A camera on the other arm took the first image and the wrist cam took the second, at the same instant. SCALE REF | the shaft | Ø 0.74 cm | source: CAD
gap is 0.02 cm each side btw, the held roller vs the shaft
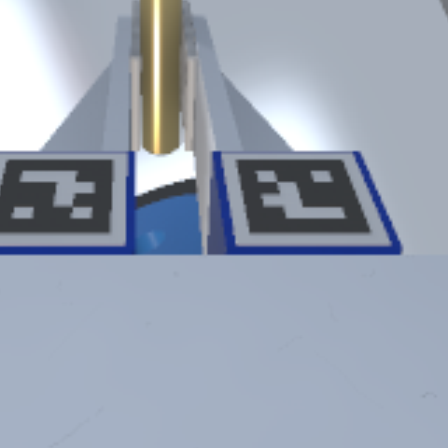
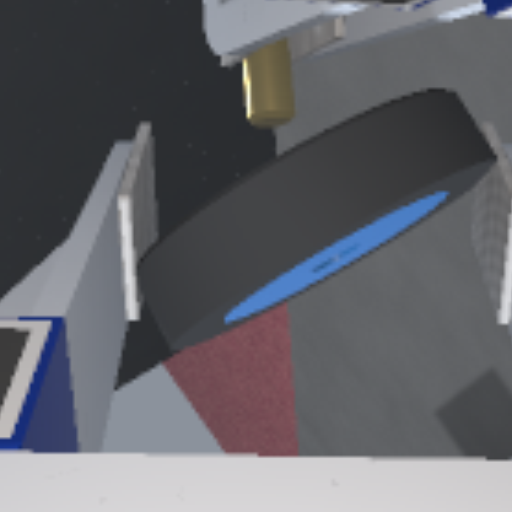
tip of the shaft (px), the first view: x=160, y=147
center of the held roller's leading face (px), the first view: x=145, y=242
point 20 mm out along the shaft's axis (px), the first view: x=160, y=236
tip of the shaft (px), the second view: x=272, y=122
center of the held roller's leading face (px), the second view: x=295, y=187
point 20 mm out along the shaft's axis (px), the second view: x=283, y=254
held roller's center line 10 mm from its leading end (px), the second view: x=332, y=251
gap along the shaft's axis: 12.5 mm
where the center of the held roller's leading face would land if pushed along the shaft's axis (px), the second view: x=286, y=98
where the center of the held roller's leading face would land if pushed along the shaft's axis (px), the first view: x=145, y=182
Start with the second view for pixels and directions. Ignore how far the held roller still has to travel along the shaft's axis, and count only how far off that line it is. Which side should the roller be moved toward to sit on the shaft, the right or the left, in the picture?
left
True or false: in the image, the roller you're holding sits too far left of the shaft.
False
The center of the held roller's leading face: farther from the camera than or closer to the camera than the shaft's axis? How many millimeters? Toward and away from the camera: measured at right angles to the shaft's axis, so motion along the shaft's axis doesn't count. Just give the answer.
closer, 12.3 mm
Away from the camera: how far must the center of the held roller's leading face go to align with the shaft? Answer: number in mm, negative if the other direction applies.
+12.3
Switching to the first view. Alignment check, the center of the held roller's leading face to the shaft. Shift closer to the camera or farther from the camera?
farther
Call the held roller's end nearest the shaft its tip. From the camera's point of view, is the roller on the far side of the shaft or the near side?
The near side
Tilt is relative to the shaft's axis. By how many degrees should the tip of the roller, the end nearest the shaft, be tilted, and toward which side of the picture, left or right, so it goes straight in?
22° to the right
